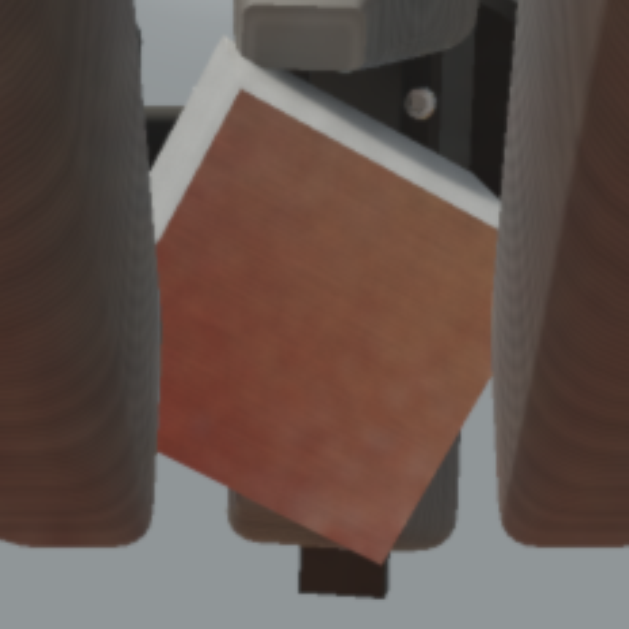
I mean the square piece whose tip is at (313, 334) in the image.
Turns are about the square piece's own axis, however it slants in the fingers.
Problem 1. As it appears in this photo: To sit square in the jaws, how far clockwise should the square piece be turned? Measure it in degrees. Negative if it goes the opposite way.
-28
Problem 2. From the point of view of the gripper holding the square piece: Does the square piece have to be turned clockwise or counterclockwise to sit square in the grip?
clockwise
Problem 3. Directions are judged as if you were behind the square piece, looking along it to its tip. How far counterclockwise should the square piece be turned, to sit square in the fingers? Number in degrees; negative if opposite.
-28
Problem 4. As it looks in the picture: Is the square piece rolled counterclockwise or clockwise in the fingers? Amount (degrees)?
28 deg clockwise
